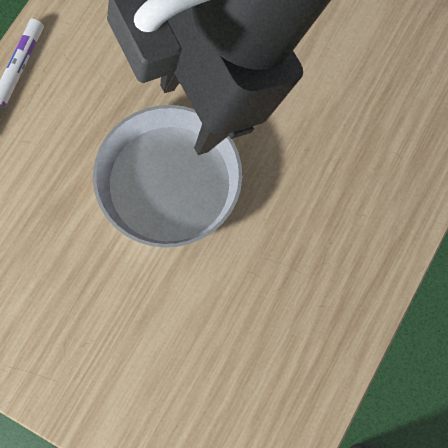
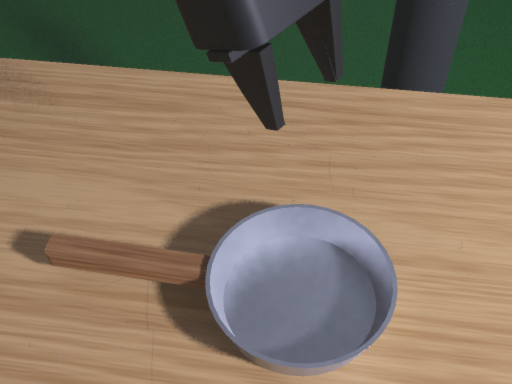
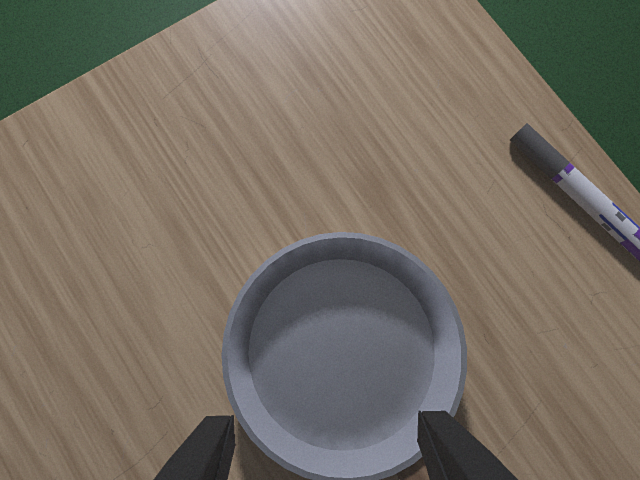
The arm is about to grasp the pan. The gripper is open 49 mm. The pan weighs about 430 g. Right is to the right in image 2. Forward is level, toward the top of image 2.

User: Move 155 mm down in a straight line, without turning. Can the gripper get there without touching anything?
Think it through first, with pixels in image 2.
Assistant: Path of the gripper's tip: (306, 102) to (296, 250)
Height above the table: 190 mm to 35 mm
Nothing is in the way.
Answer: Yes
